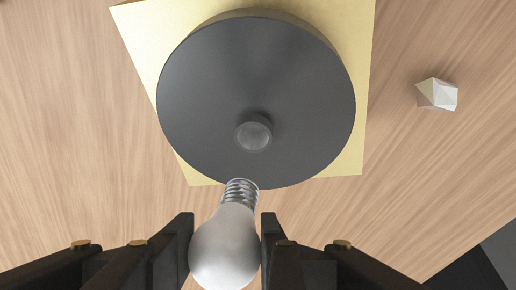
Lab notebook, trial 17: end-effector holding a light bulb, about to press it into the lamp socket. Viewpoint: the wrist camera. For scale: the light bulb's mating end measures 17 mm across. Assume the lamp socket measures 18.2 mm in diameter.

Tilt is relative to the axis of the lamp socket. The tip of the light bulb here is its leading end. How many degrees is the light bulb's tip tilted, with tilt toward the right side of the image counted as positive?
5°

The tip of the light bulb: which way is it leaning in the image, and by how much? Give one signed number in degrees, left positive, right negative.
-5°

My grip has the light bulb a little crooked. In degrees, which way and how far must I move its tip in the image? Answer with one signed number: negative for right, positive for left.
5°

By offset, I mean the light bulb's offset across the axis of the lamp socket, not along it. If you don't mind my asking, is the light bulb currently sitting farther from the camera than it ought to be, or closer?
farther

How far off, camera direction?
4.8 mm too far from the camera.

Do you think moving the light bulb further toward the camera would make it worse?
No

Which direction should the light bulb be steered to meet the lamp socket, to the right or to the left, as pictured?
It should be steered to the right.

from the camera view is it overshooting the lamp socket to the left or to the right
to the left

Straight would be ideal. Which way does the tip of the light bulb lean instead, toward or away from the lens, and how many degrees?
Away from the lens, 3°
